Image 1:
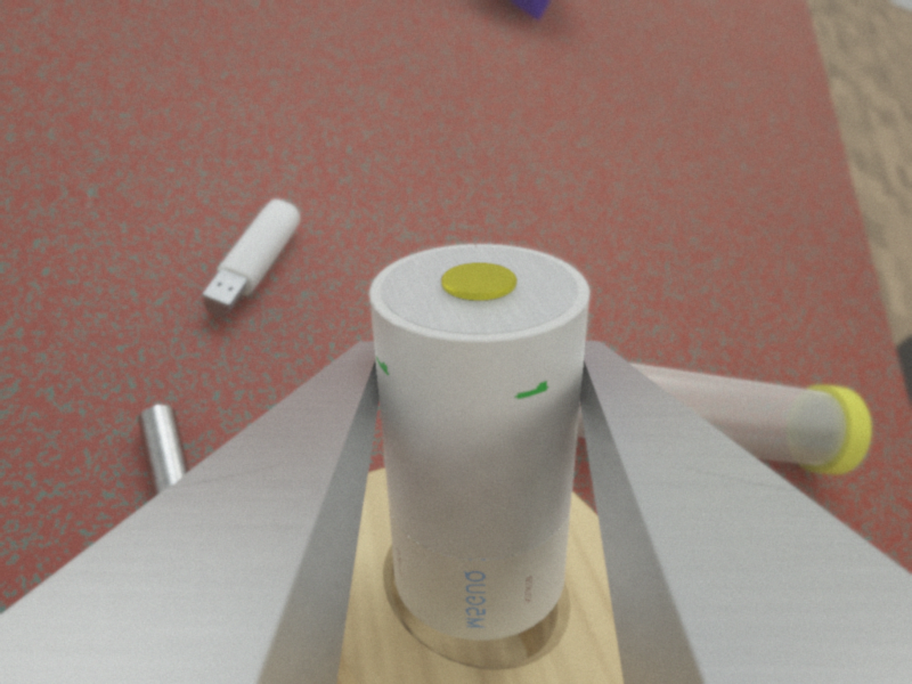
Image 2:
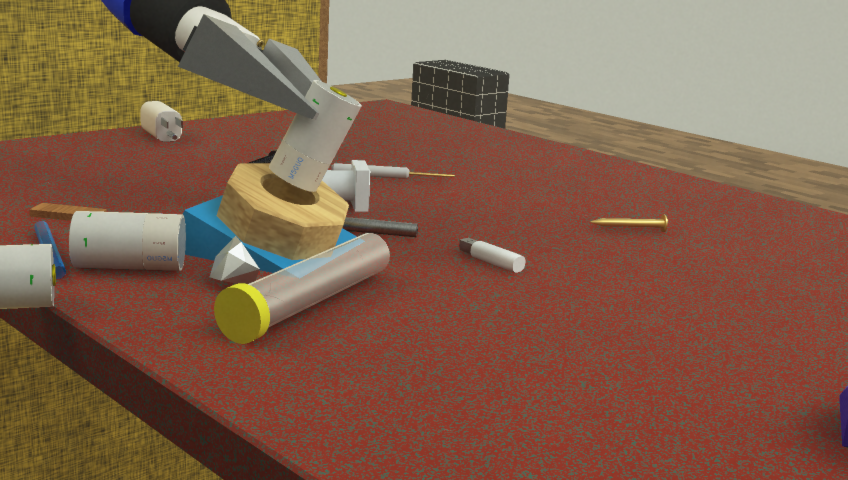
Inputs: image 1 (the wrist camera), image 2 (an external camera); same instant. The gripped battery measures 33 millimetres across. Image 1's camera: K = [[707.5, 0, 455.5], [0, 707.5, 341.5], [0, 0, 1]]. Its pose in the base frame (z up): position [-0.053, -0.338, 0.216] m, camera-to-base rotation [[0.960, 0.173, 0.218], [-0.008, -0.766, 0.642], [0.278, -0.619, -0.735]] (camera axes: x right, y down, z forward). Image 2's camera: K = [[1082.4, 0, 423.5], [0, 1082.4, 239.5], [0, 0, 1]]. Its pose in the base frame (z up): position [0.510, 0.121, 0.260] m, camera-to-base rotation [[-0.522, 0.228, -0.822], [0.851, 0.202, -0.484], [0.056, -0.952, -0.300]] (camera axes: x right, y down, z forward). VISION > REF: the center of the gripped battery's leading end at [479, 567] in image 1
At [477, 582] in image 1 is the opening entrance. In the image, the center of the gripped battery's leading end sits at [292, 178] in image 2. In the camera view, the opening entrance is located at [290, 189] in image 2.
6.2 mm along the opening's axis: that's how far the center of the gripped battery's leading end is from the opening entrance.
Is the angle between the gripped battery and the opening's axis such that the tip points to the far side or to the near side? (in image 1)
far side
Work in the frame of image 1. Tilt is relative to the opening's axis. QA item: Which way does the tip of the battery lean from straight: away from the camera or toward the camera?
The tip leans 3.9° away from the camera.
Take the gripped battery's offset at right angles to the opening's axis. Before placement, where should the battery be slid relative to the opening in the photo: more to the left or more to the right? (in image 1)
It should be slid more to the right.
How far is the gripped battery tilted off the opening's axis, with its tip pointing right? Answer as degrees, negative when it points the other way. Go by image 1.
12.9
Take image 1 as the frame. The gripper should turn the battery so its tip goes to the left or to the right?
So the tip goes to the left.
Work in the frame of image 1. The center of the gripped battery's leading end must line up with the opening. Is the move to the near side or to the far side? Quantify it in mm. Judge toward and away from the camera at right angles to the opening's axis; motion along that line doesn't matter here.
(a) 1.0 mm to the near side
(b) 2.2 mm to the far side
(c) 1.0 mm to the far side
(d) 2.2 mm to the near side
b
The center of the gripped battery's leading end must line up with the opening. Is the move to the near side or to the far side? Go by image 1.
far side
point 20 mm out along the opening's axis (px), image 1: [502, 510]
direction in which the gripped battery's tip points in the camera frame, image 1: [0.02, 0.86, 0.50]
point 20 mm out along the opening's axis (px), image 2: [300, 161]
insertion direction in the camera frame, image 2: [-0.36, 0.84, 0.40]
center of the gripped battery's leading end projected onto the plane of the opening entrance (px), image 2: [289, 187]
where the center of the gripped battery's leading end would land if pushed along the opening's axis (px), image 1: [472, 589]
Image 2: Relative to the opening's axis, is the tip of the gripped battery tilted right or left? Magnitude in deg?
left, 8.0°
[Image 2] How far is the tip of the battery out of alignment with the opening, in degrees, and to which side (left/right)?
8.0 degrees, left
